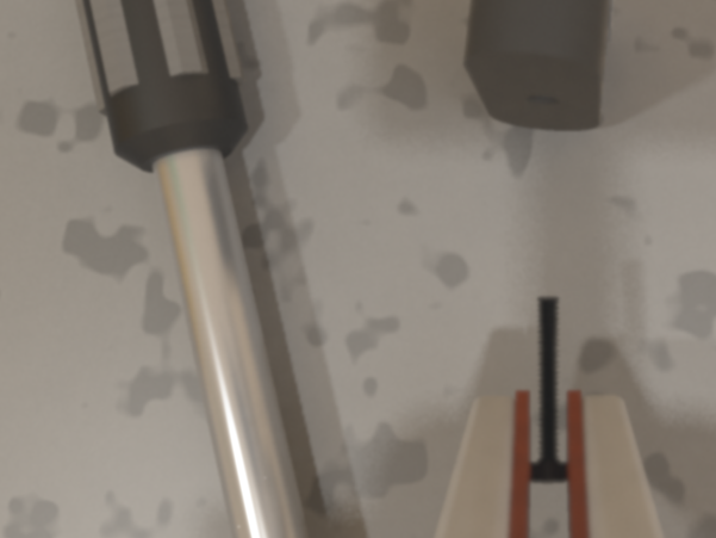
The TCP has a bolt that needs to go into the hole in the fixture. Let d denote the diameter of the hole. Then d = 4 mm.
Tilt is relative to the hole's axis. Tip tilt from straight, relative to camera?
6° away from the camera.

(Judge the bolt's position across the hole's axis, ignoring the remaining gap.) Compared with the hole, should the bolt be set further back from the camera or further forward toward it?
Further back

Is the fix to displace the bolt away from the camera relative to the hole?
Yes

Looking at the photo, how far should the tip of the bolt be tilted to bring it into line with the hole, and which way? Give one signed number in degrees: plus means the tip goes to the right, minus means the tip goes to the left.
6°

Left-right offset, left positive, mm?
-3.3 mm

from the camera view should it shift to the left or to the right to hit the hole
to the left
